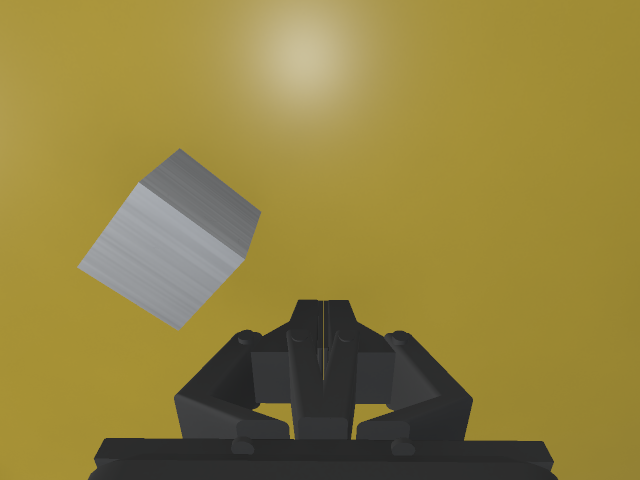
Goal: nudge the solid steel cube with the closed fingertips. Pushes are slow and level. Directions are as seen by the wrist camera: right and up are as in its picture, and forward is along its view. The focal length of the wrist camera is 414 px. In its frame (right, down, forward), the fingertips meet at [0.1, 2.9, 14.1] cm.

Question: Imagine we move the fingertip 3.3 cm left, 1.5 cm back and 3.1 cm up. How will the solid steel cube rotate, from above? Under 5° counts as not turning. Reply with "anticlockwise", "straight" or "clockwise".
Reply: anticlockwise
